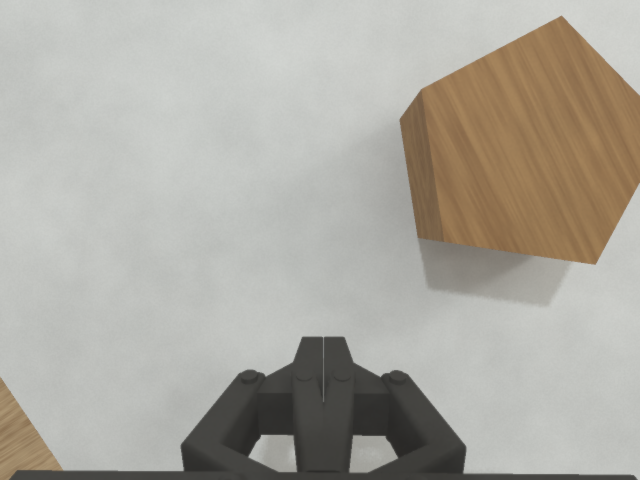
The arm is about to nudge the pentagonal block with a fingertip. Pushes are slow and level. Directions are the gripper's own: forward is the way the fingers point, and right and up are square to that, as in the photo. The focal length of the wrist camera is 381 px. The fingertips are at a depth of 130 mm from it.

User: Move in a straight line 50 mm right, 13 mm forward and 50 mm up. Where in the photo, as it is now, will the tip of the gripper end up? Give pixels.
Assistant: (472, 202)

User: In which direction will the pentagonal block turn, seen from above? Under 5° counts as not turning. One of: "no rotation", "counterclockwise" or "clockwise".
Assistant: no rotation

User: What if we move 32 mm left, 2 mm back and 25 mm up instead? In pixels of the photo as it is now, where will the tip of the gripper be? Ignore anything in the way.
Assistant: (223, 289)
